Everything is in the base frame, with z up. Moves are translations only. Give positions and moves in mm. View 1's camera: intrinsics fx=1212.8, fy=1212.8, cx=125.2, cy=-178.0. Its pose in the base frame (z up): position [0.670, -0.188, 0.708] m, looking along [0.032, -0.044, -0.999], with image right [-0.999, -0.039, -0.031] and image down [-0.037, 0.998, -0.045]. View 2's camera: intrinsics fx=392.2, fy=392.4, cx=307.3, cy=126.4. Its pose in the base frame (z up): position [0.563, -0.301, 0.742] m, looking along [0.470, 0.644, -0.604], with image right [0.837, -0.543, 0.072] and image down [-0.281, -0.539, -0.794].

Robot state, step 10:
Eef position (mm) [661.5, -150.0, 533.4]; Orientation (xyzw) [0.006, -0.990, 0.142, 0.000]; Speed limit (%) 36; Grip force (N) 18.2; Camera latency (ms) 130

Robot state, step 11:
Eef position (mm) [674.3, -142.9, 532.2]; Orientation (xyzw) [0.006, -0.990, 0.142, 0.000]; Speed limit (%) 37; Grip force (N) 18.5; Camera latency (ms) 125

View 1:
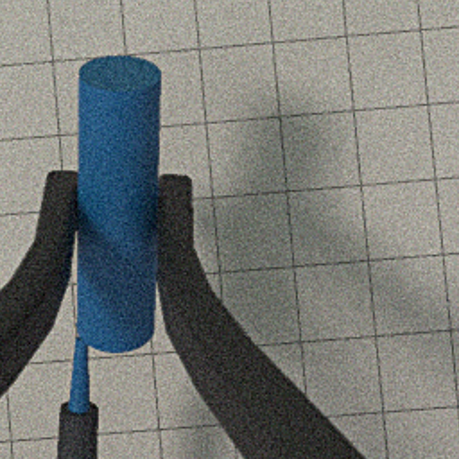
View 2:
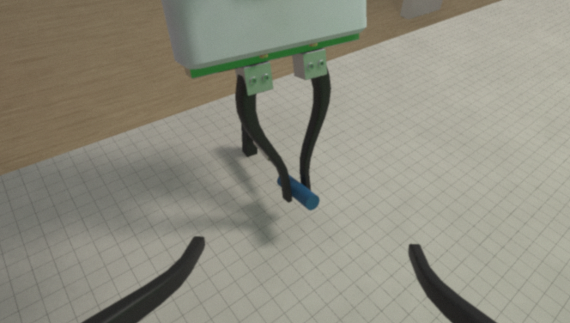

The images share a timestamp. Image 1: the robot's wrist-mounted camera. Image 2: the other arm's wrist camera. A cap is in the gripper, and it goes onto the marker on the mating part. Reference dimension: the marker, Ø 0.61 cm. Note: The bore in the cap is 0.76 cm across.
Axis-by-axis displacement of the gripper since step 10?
[12.8, 7.1, -1.2]
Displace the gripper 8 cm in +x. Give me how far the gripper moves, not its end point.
[80.0, 0.0, 0.0]
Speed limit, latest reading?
37%
